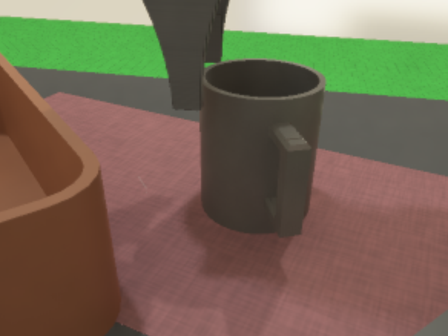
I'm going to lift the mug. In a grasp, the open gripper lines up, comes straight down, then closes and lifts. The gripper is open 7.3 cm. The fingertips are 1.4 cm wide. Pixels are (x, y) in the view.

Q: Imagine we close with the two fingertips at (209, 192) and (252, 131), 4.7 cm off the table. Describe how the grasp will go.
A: It's held firmly, and lifts cleanly.
